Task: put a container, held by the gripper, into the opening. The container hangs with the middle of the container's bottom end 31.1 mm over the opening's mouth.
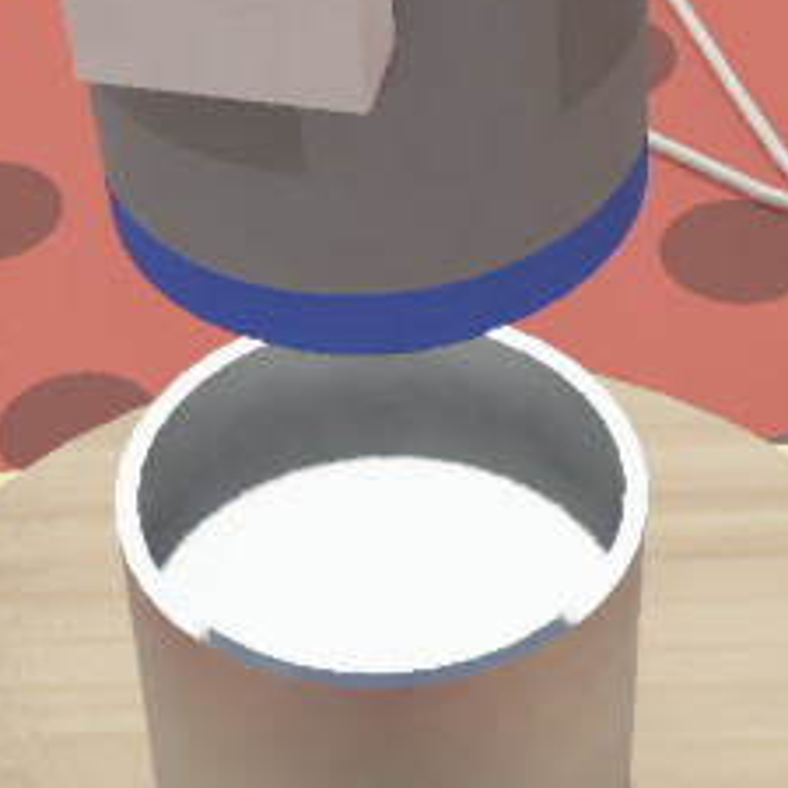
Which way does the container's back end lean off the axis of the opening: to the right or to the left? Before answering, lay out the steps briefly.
Lower end at (380, 193)
10 mm back along its center line: (369, 77)
If it were straight, that would be at (376, 77)
The difference has a component of 6.5 px to the left
At about 14.82 px/mm, that's 6.5 / 14.82 = 0.4 mm
Its back end leans asin(0.4 / 10) = 2° that way, so its lower end points to the right
Answer: left

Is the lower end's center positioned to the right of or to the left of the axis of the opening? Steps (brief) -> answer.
Lower end at (380, 193), opening at (381, 486)
Gap along the axis ≈ 31.1 mm
Pushed straight in, it lands at (392, 502)
Its miss has a component of 10.8 px to the right
Scale that way ≈ 12.69 px/mm
Offset = 10.8 / 12.69 = 0.9 mm
Answer: right

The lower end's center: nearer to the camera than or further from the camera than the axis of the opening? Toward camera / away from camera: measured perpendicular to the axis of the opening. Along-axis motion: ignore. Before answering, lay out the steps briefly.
Lower end at (380, 193), opening at (381, 486)
Gap along the axis ≈ 31.1 mm
Pushed straight in, it lands at (392, 502)
Its miss has a component of 16.3 px nearer to the camera
Scale that way ≈ 9.1 px/mm
Offset = 16.3 / 9.1 = 1.8 mm
Answer: nearer
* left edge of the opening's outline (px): (136, 496)
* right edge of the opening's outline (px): (625, 476)
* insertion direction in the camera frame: [0.01, 0.65, 0.76]
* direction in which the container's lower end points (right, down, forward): [0.06, 0.65, 0.75]
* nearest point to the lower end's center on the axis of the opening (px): (368, 177)
